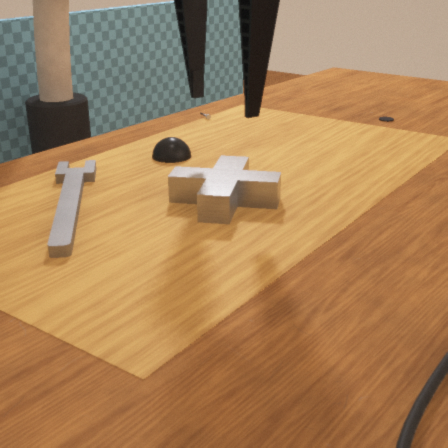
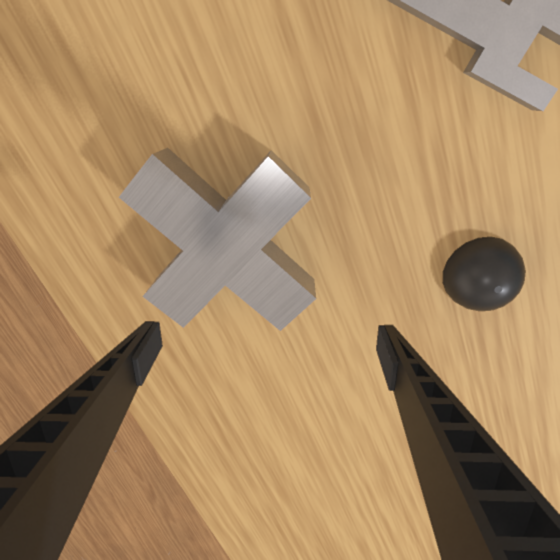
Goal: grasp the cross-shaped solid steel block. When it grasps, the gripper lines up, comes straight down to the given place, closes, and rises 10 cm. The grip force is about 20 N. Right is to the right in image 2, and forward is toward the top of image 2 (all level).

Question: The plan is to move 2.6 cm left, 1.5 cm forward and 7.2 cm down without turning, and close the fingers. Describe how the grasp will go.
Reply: It's held firmly, and lifts cleanly.

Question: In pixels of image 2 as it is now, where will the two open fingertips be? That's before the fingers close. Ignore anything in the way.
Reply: (149, 242) and (308, 243)

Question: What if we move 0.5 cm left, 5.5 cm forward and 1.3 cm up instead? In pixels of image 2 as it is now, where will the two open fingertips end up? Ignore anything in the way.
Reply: (117, 214) and (385, 215)

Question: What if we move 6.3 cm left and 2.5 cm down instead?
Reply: (47, 303) and (233, 306)

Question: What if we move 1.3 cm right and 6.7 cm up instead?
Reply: (138, 465) and (472, 473)
